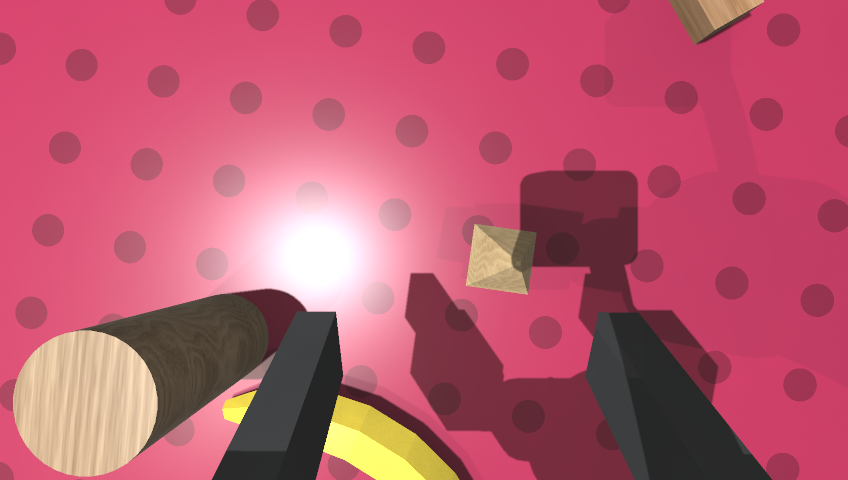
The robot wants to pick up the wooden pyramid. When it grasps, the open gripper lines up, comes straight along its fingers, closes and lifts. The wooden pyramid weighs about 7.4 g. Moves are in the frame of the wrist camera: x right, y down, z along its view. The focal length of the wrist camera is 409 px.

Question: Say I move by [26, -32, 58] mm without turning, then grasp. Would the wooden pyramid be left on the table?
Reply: No

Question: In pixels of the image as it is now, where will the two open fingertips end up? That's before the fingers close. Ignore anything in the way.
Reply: [428, 230] and [594, 230]

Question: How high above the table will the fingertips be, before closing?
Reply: 25 mm

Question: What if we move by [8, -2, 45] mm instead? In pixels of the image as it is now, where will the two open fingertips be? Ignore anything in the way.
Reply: [383, 307] and [562, 307]

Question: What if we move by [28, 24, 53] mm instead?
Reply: [434, 368] and [605, 369]

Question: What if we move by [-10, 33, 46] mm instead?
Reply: [338, 396] and [515, 396]

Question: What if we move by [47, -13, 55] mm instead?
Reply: [481, 278] and [650, 278]

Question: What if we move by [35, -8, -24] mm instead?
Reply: [474, 332] and [789, 333]

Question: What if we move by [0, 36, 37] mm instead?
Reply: [360, 412] and [549, 413]

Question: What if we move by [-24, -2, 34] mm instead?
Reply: [295, 311] and [486, 311]

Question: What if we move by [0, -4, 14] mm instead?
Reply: [349, 318] and [571, 318]
